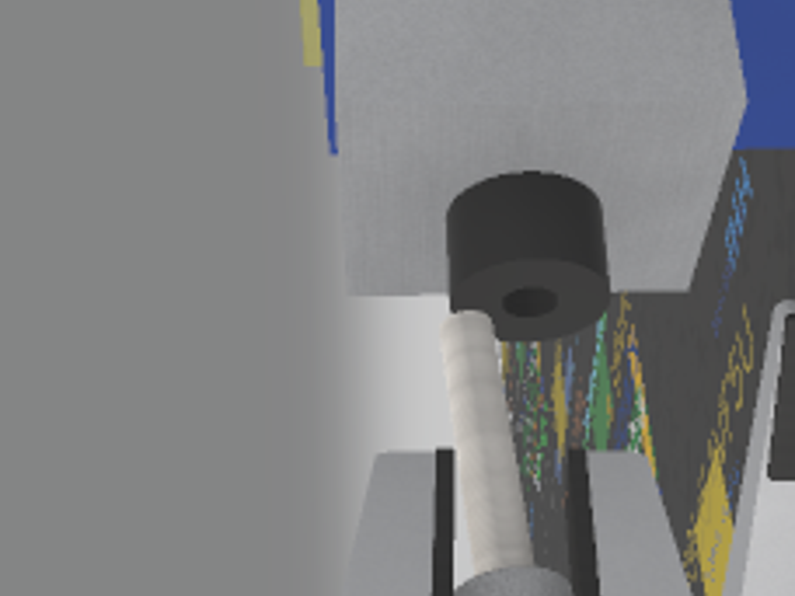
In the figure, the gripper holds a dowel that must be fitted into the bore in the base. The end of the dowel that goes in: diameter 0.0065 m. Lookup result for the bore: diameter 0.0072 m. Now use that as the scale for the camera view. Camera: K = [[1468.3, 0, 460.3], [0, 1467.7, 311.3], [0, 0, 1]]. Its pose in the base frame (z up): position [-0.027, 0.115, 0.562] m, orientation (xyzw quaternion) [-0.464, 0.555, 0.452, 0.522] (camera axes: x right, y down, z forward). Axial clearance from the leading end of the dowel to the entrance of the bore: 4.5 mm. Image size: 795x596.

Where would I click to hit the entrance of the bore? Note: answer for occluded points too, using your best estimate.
[530, 302]
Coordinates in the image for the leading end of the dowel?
[465, 327]
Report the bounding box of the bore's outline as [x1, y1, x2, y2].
[501, 287, 559, 317]
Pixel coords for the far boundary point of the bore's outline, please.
[530, 317]
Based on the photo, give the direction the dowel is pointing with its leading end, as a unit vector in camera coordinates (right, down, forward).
[-0.13, -0.78, 0.61]
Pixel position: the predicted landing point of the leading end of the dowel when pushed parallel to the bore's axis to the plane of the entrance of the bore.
[464, 295]
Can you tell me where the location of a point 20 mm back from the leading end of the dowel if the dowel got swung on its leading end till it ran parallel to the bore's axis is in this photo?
[472, 480]
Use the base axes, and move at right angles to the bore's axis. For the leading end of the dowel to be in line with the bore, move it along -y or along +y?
+y
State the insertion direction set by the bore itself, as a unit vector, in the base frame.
[0.93, 0.36, 0.00]
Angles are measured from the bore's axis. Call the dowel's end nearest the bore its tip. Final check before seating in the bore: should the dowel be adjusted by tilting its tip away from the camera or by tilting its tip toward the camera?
It should be adjusted by tilting its tip 7° toward the camera.
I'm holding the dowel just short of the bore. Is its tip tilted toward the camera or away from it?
Away from the camera.
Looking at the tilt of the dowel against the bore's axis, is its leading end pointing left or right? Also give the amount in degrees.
5° left
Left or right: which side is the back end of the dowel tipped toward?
Right
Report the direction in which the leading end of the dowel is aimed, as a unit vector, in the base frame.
[0.87, 0.48, 0.08]
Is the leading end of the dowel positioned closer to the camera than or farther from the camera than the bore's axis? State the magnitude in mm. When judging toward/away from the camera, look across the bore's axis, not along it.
3 mm closer
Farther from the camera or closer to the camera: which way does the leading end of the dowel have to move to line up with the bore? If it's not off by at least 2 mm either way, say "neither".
Farther
